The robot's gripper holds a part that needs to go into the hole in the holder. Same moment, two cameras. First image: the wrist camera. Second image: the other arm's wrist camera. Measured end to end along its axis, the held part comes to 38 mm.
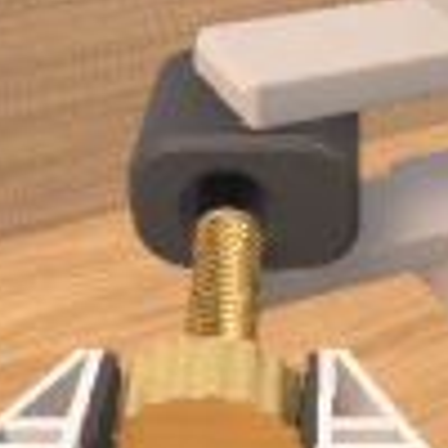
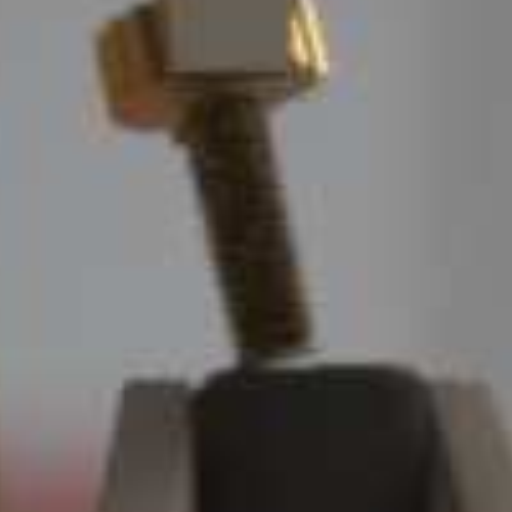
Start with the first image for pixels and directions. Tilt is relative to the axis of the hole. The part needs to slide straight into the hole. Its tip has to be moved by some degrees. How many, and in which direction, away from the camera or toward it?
11 degrees, away from the camera.
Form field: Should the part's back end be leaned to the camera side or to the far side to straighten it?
The back end should be leaned 11° to the camera side.
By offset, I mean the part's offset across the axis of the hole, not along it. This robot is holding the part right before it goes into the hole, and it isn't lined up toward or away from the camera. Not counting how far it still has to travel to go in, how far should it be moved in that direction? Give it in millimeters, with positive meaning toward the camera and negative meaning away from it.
+2 mm
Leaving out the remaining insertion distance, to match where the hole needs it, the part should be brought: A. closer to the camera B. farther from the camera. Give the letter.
A
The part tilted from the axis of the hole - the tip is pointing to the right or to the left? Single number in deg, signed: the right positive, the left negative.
-3
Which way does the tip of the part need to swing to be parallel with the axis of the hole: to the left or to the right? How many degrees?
3 deg right
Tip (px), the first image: (229, 231)
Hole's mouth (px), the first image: (230, 212)
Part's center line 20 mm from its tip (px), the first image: (220, 338)
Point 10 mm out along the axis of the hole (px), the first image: (223, 252)
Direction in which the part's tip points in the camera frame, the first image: [-0.01, -0.81, 0.59]
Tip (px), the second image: (277, 360)
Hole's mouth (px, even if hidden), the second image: (298, 377)
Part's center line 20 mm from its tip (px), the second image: (236, 179)
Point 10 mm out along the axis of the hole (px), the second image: (295, 283)
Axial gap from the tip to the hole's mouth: 2 mm
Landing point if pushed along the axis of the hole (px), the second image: (278, 377)
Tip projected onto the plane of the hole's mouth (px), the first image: (230, 224)
